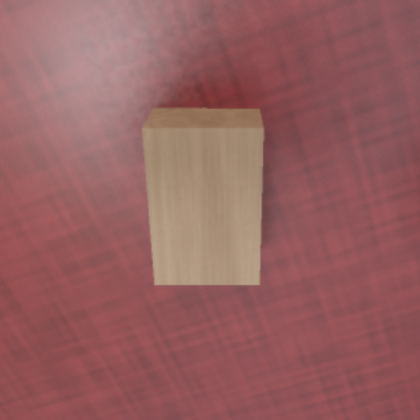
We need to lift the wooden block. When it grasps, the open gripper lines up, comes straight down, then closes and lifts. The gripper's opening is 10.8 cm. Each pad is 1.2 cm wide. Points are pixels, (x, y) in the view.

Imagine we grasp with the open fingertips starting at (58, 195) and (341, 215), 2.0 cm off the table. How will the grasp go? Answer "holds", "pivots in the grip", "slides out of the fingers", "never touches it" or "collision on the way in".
holds
